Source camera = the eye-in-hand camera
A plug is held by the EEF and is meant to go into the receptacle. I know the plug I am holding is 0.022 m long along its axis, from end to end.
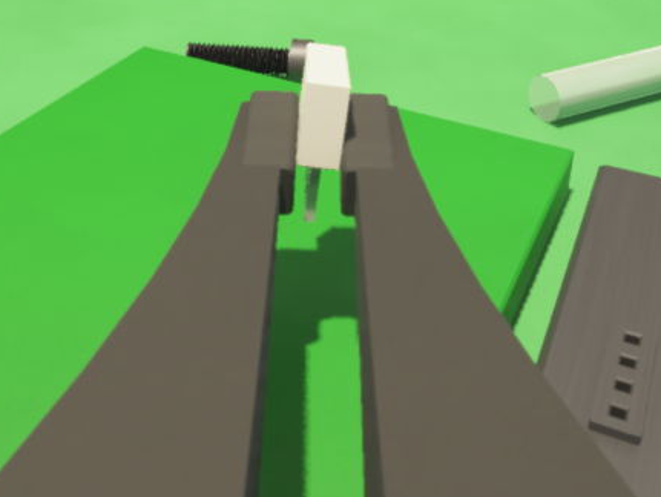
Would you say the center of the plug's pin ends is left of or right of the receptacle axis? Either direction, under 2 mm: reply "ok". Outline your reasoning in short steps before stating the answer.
Leading end at (309, 198), receptacle at (625, 372)
Gap along the axis ≈ 12.9 mm
Pushed straight in, it lands at (307, 265)
Its miss has a component of 326.6 px left
Scale that way ≈ 6.77 px/mm
Offset = 326.6 / 6.77 = 48.2 mm
=> Left
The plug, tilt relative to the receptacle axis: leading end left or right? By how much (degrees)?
4° left
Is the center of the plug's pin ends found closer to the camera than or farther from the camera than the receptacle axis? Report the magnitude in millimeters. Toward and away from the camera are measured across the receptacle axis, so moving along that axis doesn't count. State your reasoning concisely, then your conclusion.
Leading end at (309, 198), receptacle at (625, 372)
Gap along the axis ≈ 12.9 mm
Pushed straight in, it lands at (307, 265)
Its miss has a component of 56.6 px farther from the camera
Scale that way ≈ 4.44 px/mm
Offset = 56.6 / 4.44 = 12.7 mm
=> 12.7 mm farther
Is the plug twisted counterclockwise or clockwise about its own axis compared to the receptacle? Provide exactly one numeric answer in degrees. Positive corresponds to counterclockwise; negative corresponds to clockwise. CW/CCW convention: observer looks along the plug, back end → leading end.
24
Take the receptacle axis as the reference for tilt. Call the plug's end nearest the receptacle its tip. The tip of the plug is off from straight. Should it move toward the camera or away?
away
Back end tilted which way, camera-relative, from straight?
Away from the camera.
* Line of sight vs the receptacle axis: 49°
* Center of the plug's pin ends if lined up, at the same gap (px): (641, 299)
